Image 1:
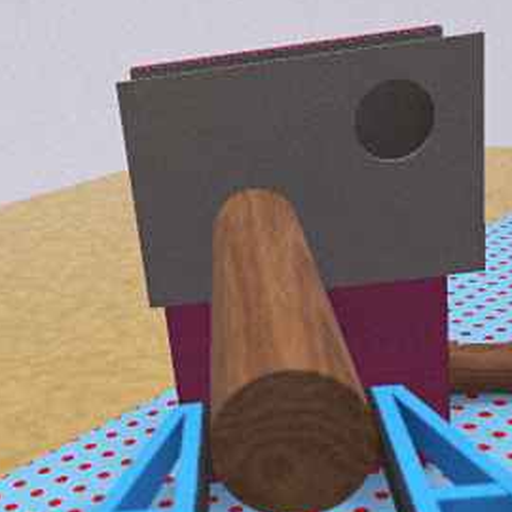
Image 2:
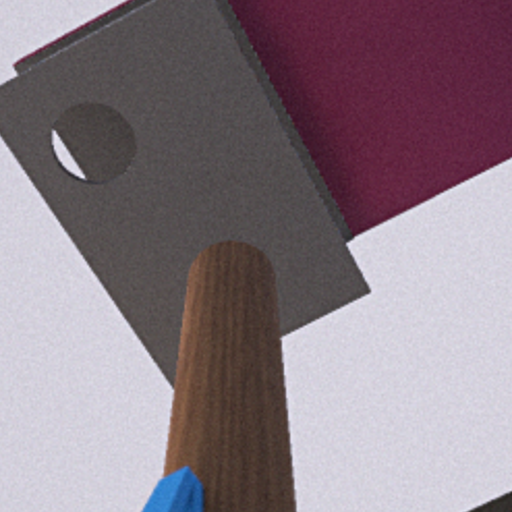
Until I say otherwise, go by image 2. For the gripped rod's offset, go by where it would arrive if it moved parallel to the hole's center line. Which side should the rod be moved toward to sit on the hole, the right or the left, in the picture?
left

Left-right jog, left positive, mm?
40 mm

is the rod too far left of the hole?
no

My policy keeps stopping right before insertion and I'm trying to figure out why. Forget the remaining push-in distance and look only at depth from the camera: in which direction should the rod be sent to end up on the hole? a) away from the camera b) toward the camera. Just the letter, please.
b

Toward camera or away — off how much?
16 mm away from the camera.
